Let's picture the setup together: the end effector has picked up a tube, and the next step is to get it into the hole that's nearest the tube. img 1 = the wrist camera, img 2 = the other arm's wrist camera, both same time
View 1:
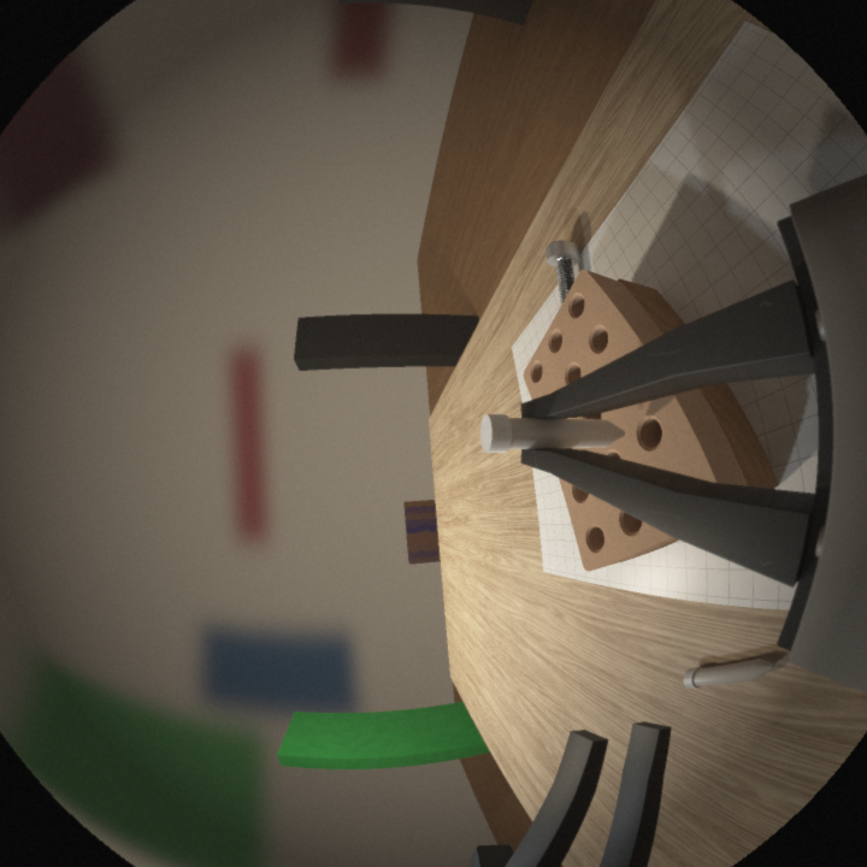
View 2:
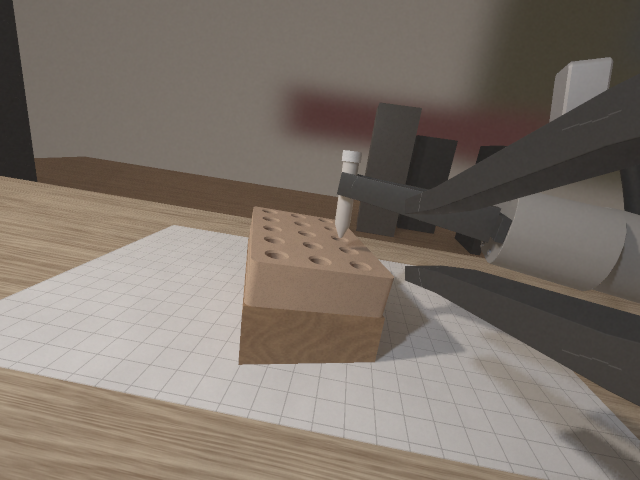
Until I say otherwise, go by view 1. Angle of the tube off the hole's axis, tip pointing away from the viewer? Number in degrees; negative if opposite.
-6
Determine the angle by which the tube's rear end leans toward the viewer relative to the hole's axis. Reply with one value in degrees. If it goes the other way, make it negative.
-6
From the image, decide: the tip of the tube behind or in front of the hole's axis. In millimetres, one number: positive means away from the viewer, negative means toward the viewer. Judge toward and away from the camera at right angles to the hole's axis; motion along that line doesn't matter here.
11.2
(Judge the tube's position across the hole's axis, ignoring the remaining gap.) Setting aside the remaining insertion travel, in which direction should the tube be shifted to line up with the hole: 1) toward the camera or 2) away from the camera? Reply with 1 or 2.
1
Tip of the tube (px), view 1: (622, 433)
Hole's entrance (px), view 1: (649, 433)
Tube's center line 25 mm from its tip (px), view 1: (587, 433)
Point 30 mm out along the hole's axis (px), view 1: (612, 433)
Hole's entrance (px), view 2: (349, 250)
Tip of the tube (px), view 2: (340, 237)
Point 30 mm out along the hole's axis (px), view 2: (356, 220)
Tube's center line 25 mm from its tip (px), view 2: (344, 211)
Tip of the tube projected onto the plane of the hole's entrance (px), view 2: (338, 247)
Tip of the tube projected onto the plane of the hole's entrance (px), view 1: (634, 433)
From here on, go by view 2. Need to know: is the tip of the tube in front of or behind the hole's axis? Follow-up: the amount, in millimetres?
2.4 mm behind
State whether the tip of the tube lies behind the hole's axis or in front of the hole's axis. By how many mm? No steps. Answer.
2.4 mm behind
